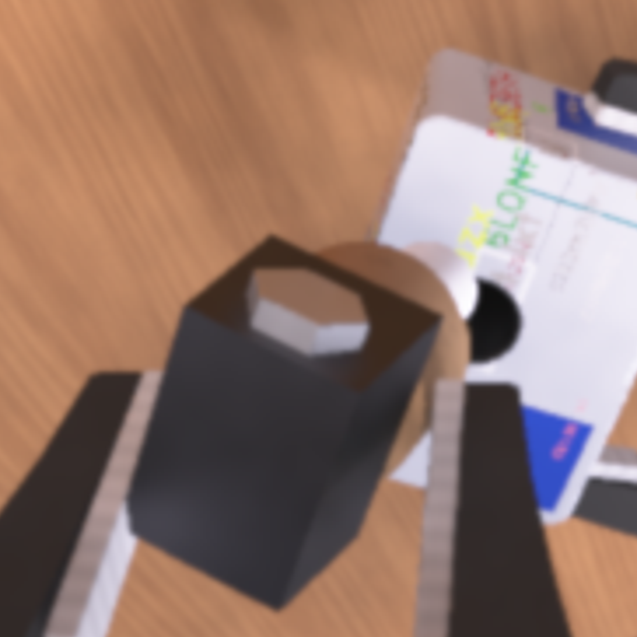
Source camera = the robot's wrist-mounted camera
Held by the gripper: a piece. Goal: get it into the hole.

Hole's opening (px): [471, 321]
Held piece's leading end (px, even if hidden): [431, 285]
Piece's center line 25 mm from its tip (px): [350, 358]
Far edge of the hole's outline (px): [467, 361]
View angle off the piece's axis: 23°
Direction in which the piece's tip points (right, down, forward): [0.21, -0.12, 0.97]
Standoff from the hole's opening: 10 mm
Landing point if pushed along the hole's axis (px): [436, 245]
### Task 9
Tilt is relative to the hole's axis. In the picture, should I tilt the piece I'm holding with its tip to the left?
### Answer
Yes
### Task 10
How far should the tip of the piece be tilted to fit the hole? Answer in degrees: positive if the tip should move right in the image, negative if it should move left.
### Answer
-14°
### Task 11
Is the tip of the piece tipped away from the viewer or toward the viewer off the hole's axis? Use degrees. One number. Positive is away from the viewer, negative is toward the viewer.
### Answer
10
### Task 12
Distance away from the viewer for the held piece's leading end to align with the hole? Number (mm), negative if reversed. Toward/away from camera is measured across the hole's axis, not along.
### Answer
9
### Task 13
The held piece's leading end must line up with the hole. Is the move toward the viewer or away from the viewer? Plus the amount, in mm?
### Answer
9 mm away
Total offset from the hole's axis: 11 mm
